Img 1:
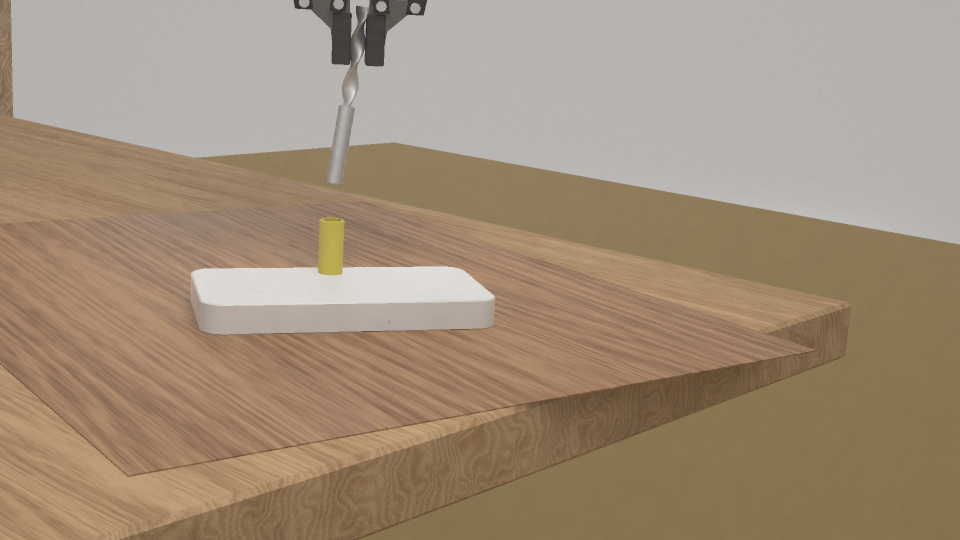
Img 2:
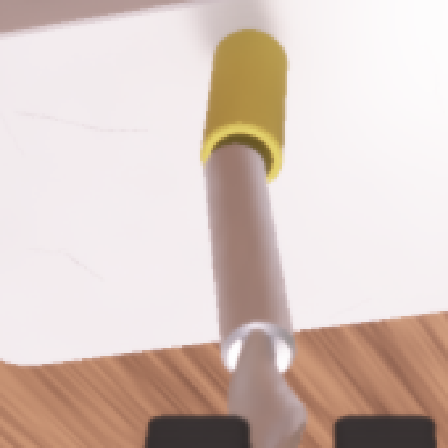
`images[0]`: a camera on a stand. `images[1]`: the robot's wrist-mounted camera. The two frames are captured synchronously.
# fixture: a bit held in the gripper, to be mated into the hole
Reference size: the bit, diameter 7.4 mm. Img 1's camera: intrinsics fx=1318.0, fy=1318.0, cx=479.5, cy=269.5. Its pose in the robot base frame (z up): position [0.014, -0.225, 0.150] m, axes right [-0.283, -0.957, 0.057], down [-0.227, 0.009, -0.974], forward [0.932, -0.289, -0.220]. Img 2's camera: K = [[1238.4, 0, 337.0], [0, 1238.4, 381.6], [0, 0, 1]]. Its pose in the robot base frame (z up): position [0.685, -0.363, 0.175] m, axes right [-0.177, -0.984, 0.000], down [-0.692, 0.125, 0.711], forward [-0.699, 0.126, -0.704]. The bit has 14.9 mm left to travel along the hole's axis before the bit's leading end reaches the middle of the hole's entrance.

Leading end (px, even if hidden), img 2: [233, 168]
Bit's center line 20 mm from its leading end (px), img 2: [246, 262]
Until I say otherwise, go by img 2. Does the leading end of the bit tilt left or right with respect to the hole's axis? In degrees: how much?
7 deg left
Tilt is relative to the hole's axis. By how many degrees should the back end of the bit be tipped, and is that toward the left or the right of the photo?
7°, toward the left.
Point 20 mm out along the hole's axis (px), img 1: [333, 175]
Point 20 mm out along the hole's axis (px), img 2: [232, 255]
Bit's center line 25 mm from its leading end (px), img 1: [343, 129]
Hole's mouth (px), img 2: [241, 159]
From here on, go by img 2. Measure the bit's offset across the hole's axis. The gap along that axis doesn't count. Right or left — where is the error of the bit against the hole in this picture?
Left
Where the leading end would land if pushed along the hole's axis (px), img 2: [240, 100]
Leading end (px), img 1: [333, 184]
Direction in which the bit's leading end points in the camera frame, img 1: [-0.18, 0.98, 0.11]
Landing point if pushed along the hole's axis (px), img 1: [332, 216]
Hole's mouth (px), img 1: [332, 219]
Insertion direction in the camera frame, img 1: [-0.06, 0.97, 0.22]
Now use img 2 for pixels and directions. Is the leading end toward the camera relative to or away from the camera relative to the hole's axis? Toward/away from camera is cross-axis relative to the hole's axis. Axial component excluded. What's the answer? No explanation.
Toward
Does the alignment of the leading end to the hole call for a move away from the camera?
Yes
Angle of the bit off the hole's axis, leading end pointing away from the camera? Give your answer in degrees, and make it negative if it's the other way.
+6
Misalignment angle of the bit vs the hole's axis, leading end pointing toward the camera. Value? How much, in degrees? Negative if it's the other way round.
-6
